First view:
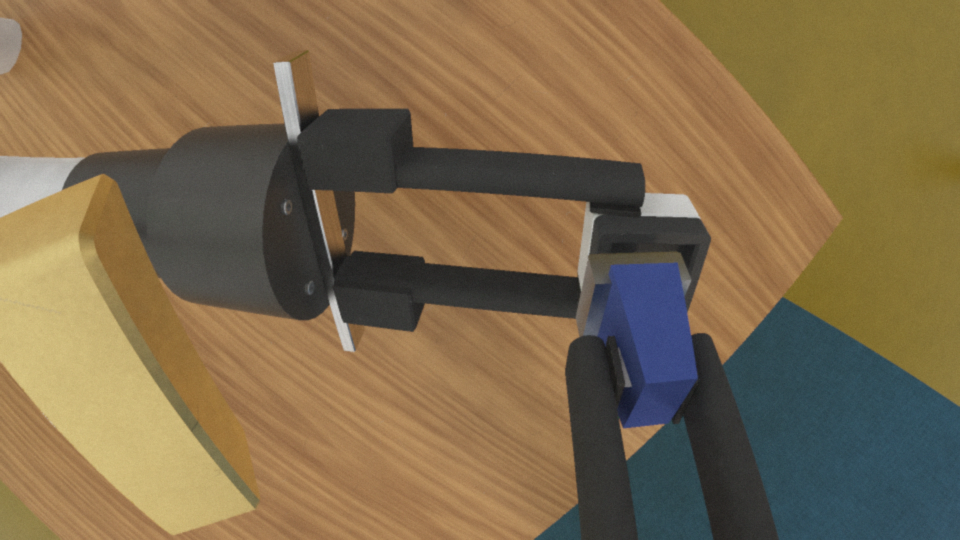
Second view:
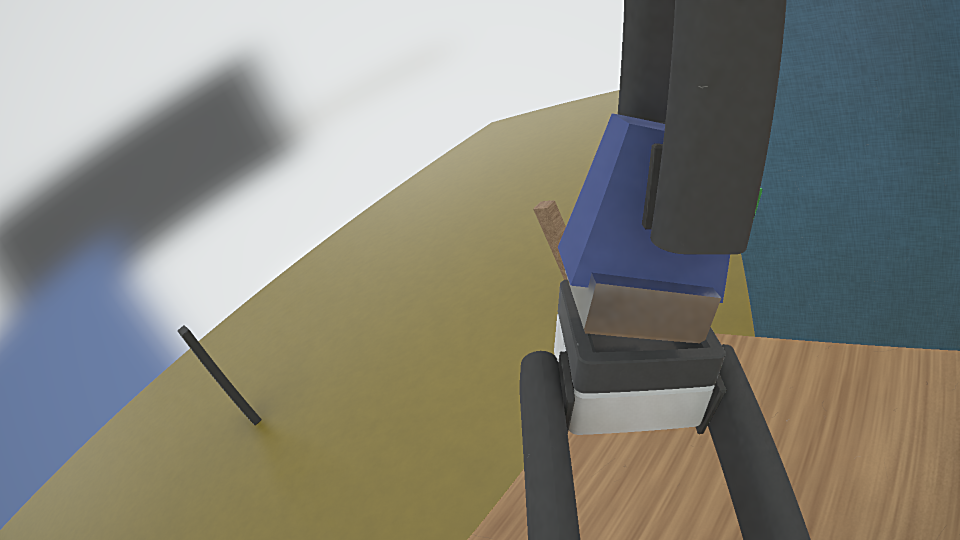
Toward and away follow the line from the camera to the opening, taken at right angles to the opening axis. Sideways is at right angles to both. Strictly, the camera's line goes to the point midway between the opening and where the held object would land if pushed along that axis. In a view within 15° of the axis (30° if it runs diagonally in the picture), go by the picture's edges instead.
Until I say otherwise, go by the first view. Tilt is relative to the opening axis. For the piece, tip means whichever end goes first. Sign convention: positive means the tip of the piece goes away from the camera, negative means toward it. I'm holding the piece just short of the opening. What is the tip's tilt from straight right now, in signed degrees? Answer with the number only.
-8

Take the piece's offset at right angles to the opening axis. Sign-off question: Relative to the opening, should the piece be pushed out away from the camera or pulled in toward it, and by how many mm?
Out away from the camera, 9.8 mm

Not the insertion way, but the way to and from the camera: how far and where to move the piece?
9.8 mm farther from the camera

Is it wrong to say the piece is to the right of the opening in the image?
Yes

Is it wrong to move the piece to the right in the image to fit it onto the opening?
No

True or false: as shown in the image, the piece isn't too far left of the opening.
False
